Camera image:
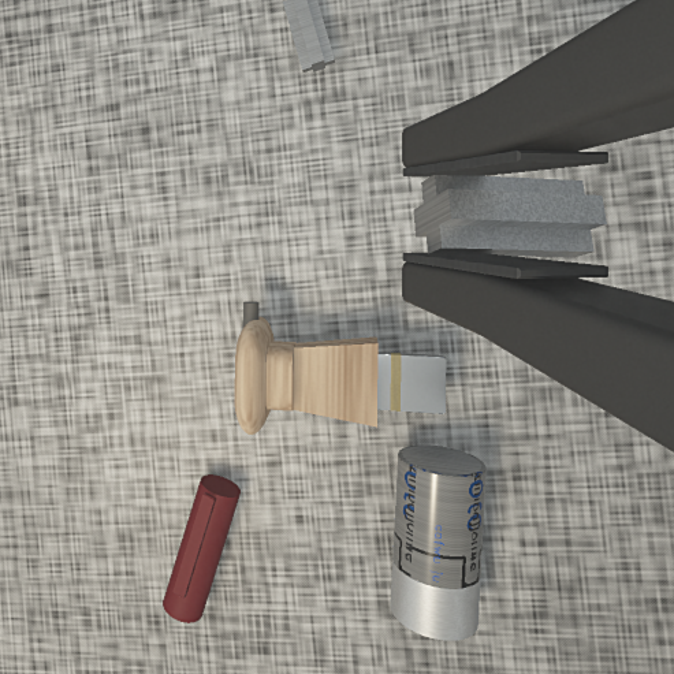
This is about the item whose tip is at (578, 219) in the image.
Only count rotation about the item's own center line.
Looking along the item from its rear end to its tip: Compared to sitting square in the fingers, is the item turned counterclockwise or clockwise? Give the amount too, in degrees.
counterclockwise, 15°
